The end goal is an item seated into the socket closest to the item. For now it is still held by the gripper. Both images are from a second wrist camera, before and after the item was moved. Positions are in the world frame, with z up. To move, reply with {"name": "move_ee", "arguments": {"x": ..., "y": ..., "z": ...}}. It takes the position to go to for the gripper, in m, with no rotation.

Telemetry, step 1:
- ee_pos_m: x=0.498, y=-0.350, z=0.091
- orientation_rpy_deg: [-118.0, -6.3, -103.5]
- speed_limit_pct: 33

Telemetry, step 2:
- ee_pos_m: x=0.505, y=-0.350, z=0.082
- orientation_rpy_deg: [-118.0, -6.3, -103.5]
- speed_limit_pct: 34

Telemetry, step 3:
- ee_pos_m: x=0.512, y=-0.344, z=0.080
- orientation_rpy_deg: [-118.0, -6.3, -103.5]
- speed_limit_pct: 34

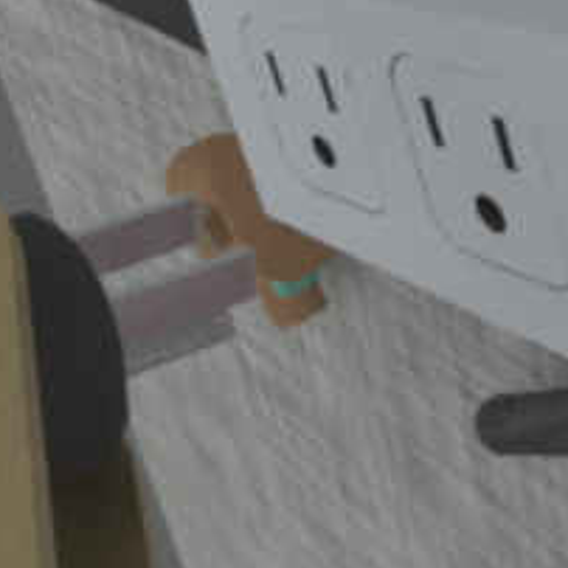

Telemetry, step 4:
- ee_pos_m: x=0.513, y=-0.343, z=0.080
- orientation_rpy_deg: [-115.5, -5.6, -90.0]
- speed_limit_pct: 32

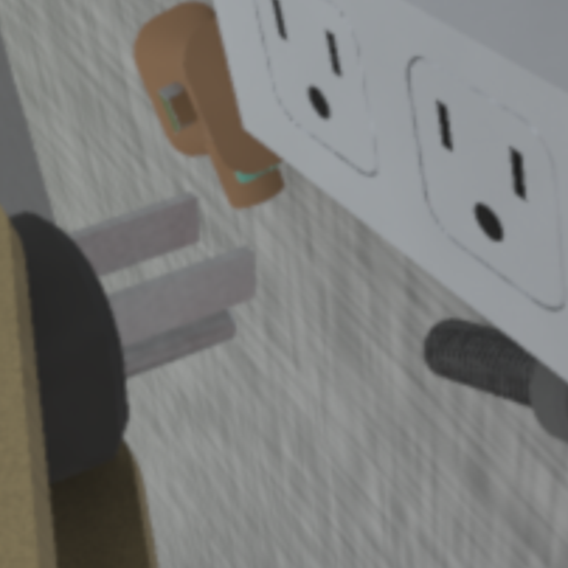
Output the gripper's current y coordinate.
-0.343
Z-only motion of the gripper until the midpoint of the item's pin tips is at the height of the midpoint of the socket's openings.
{"name": "move_ee", "arguments": {"x": 0.513, "y": -0.343, "z": 0.049}}
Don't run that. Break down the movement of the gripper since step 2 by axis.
x=0.008, y=0.007, z=-0.002
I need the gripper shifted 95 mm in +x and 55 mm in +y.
{"name": "move_ee", "arguments": {"x": 0.608, "y": -0.288, "z": 0.080}}
